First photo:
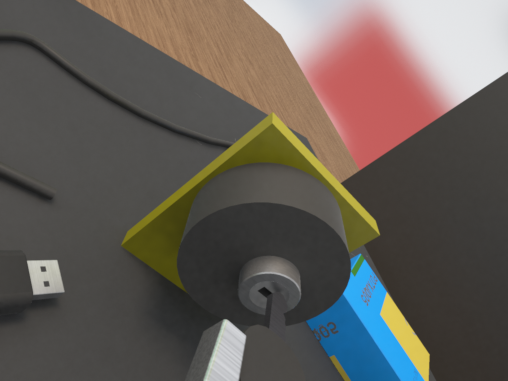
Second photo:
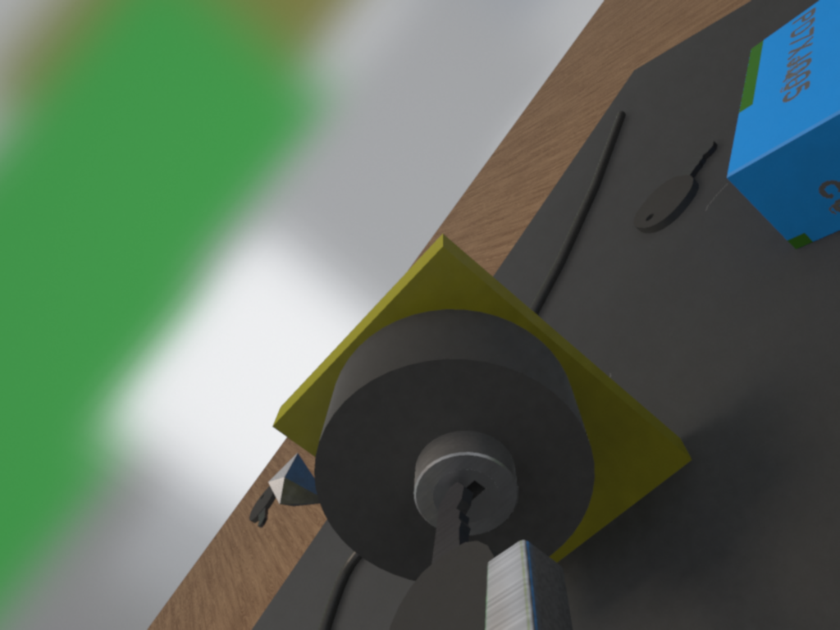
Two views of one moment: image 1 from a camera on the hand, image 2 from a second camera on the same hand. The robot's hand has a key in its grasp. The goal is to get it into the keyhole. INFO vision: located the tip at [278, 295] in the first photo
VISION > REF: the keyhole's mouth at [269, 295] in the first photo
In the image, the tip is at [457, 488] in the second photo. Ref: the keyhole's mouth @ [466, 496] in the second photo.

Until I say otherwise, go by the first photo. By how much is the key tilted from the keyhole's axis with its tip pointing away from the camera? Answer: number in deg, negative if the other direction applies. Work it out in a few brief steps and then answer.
If it were straight, the key would be seen about 49° from end-on
It's seen about 43° from end-on
Its tail end leans 49 - 43 = 6° towards the camera, so its tip points away from the camera
So: 6
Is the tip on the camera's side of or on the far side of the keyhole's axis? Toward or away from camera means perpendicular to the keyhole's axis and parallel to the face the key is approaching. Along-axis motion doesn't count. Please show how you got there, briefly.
The first photo: tip at [278, 295], keyhole at [269, 295]
The second photo: tip at [457, 488], keyhole at [466, 496]
Let g be the gap along the axis, d the offset away from the first photo's camera, and s the offset to the right in the first photo
s ≈ 3.2 mm
In the first photo it looks -0.1 mm out along the axis: 0.75 g + 0.66 d - 0.01 s = -0.1
In the second photo it looks -1.6 mm across the axis (right is positive): 1.0 d - 0.06 s = -1.6
Solving: g = 1.1 mm, d = -1.4 mm
So: Camera's side
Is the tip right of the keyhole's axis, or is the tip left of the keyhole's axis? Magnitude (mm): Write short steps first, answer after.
Tip at [278, 295], keyhole at [269, 295]
Gap along the axis ≈ 1.2 mm
Pushed straight in, it lands at [278, 292]
Its miss has a component of 9.4 px right
Scale that way ≈ 2.91 px/mm
Offset = 9.4 / 2.91 = 3.2 mm
So: Right, 3.2 mm
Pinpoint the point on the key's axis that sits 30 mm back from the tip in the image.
[271, 371]
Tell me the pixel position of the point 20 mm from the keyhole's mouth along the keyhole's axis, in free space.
[267, 346]
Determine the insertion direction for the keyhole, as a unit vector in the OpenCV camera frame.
[0.05, -0.56, 0.82]
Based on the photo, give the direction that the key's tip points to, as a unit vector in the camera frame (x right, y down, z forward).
[0.12, -0.48, 0.87]
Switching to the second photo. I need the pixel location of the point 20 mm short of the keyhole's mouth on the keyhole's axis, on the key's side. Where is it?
[469, 568]
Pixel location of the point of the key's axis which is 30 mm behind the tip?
[445, 614]
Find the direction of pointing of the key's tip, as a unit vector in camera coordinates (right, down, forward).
[0.12, -0.48, 0.87]
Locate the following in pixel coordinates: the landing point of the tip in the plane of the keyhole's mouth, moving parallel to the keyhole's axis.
[457, 484]
